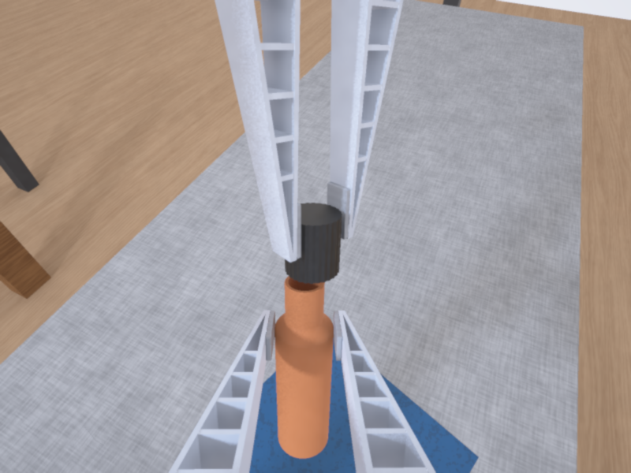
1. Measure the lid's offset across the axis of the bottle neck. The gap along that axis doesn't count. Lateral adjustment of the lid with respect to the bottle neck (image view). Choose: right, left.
Left

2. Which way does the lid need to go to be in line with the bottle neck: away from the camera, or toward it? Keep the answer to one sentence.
It needs to go toward the camera.
